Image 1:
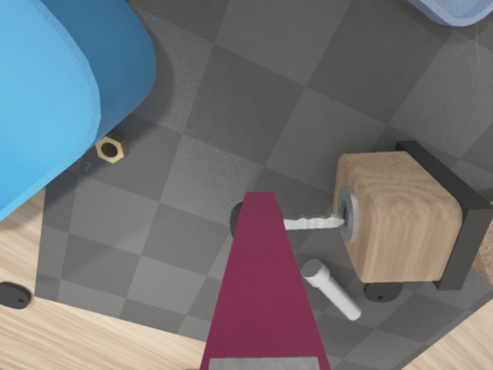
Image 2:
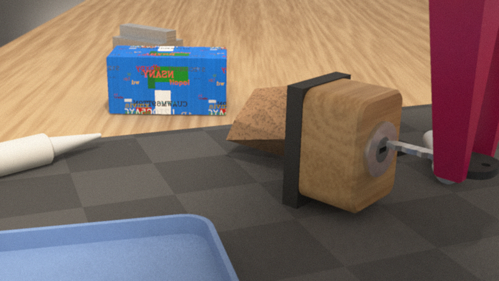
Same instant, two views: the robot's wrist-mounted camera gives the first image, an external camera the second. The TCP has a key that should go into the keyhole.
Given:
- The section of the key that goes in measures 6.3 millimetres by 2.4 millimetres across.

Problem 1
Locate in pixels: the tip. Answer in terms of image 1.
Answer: (343, 219)
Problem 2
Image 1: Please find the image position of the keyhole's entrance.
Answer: (344, 213)
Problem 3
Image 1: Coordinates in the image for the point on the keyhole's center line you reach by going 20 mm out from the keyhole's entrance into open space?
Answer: (300, 215)
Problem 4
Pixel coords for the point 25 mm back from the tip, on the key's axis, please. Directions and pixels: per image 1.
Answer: (286, 222)
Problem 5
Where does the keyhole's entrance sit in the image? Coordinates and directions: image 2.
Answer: (382, 149)
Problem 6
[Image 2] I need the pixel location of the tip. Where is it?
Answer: (387, 143)
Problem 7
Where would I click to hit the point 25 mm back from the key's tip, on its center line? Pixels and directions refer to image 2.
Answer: (438, 156)
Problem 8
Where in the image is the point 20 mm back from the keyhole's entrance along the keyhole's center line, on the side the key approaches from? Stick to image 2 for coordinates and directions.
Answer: (422, 160)
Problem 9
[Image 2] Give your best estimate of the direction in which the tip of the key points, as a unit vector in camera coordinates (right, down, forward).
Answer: [-0.76, -0.23, 0.61]
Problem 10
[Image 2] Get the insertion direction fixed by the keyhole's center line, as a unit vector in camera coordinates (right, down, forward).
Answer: [-0.75, -0.23, 0.61]
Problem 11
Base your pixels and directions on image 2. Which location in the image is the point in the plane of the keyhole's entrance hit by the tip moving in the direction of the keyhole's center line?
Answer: (384, 142)
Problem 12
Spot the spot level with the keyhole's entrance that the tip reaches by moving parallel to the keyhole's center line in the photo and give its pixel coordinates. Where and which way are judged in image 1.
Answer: (346, 219)
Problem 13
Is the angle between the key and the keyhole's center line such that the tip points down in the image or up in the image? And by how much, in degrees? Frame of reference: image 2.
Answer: 1° down
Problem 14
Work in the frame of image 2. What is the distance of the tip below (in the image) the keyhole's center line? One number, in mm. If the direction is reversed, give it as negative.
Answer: -3.3
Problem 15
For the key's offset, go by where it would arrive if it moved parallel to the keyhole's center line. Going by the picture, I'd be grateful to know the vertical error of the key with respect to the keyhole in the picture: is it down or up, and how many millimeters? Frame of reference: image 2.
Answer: Up, 3.3 mm
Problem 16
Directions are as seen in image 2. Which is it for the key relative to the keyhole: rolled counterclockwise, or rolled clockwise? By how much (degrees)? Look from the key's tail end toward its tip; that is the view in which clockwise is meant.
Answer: Unclear from this view: probably between 13° clockwise and 17° counterclockwise. I'd look again from closer, or from another side.
